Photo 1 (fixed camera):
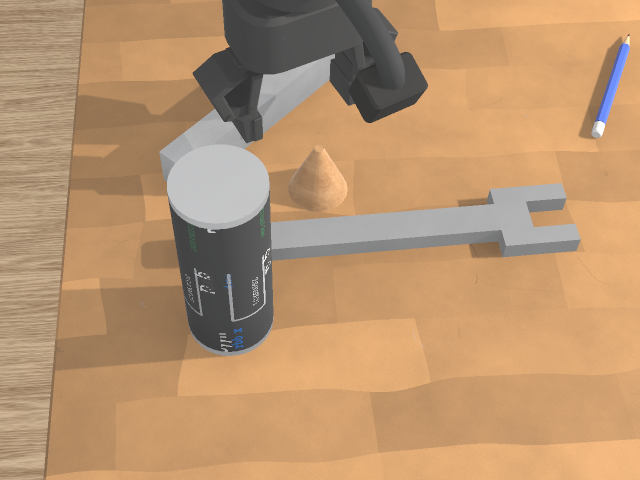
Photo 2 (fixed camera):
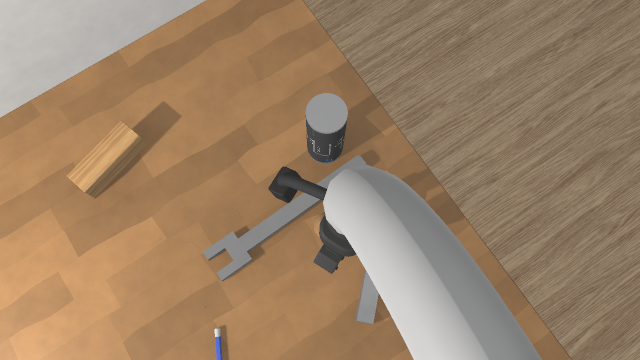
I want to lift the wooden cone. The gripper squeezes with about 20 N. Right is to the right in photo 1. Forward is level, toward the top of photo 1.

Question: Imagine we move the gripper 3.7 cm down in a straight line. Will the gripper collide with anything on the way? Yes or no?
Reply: No
